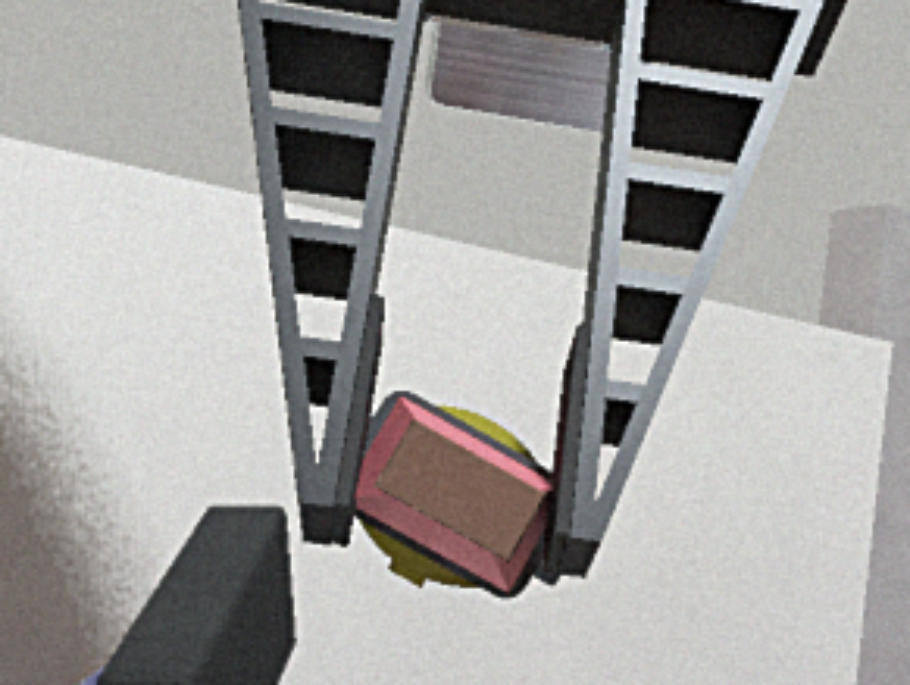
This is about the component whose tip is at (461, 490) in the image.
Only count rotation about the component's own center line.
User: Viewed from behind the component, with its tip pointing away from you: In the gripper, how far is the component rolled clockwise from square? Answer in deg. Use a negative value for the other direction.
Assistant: -21.7

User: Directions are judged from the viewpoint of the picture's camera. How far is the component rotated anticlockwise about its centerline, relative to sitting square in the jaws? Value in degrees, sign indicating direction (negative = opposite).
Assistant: -21.7
